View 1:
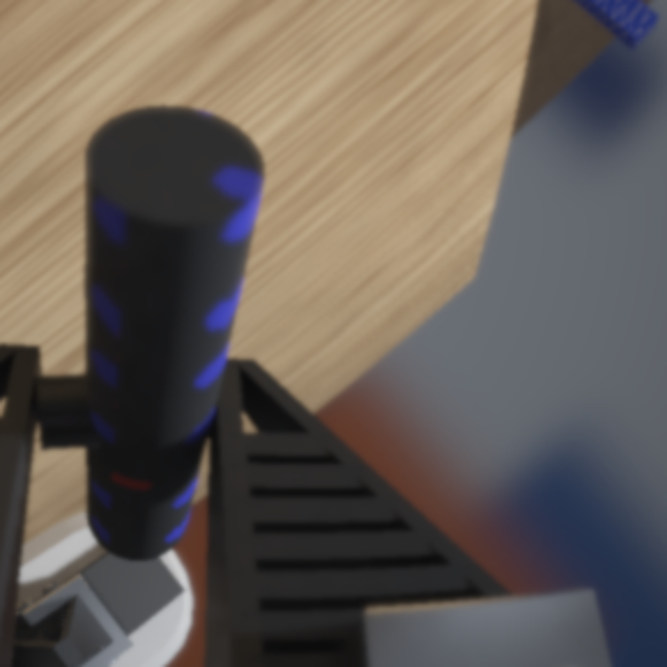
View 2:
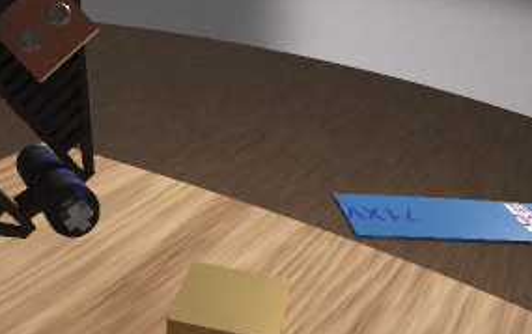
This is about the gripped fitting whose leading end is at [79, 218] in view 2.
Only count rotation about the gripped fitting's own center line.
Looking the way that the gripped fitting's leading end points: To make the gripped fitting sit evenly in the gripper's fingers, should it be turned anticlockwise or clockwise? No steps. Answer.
clockwise

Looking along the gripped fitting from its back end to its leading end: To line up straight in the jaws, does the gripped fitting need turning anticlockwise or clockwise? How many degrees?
9° clockwise

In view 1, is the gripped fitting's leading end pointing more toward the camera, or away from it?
away

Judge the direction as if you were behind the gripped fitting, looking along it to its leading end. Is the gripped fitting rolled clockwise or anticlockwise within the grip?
anticlockwise
